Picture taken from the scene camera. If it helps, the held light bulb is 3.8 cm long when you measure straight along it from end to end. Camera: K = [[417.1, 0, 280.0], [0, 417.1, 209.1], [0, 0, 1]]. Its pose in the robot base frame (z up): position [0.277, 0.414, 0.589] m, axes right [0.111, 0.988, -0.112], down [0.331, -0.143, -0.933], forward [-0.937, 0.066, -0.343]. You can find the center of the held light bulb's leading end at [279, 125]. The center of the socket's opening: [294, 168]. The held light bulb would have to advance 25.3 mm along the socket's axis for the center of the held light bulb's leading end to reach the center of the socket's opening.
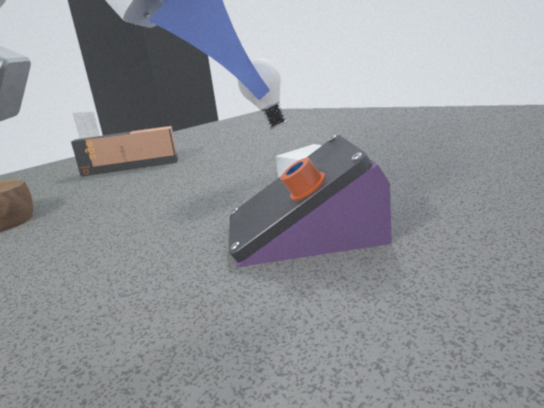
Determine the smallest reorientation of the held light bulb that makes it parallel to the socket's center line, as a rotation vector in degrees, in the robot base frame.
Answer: [13, 8, 4]

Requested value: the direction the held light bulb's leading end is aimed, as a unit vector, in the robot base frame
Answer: [0.15, 0.29, -0.94]

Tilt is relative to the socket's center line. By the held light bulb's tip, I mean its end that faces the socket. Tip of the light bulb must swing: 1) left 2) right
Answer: 2

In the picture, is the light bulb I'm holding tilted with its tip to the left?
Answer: Yes

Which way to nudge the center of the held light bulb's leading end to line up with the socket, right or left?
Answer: left

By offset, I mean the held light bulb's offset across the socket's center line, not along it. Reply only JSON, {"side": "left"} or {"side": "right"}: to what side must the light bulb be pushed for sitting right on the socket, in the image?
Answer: {"side": "left"}

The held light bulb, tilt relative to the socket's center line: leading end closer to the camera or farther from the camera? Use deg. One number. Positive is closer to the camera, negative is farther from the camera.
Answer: 8.9

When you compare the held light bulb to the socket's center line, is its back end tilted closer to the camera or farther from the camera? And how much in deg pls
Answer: 8.9° farther

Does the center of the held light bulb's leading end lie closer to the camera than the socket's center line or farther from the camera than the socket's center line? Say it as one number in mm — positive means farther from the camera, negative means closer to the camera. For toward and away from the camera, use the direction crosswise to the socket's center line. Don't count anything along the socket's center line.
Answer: 0

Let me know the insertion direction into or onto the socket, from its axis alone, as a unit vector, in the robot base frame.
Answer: [0.00, 0.50, -0.87]

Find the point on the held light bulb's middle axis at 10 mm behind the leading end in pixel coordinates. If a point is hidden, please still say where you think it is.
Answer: [271, 109]

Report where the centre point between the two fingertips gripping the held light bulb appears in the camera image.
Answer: [261, 92]

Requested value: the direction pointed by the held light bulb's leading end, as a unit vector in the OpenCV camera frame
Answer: [0.41, 0.89, 0.20]

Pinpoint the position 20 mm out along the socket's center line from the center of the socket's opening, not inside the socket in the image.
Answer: [274, 141]

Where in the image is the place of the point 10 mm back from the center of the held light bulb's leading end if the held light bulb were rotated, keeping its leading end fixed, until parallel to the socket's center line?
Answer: [268, 111]
